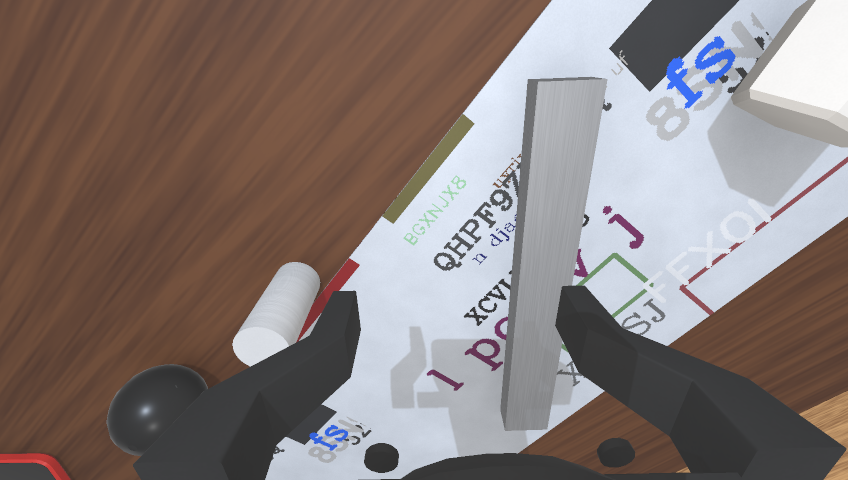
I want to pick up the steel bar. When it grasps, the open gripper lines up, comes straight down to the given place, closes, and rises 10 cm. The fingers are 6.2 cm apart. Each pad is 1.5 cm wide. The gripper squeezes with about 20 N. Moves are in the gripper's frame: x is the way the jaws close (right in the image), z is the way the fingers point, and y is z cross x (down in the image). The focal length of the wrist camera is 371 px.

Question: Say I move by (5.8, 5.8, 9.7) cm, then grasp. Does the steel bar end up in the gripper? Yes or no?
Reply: Yes

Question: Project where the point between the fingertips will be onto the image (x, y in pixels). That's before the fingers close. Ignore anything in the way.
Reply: (536, 286)
